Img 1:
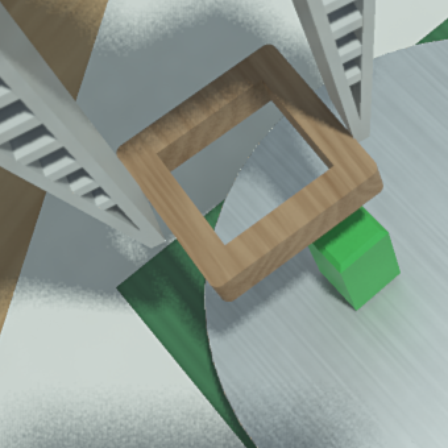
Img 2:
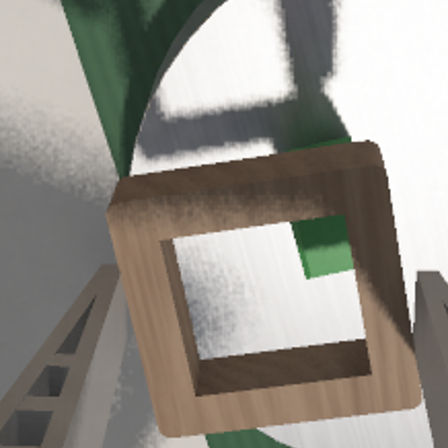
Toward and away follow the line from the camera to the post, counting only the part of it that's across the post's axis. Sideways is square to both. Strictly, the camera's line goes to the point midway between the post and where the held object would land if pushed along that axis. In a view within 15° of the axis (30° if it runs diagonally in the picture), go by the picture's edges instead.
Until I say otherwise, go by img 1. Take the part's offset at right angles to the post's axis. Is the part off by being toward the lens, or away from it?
Away from the lens, 8 mm.
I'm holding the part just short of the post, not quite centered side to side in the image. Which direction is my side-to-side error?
Leftward.
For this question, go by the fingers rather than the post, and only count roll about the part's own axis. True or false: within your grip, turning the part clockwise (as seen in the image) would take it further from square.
False
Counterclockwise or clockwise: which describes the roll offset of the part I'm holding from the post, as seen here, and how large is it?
Clockwise, 4°.
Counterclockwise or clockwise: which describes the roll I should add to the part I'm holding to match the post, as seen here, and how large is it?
Counterclockwise, 4°.
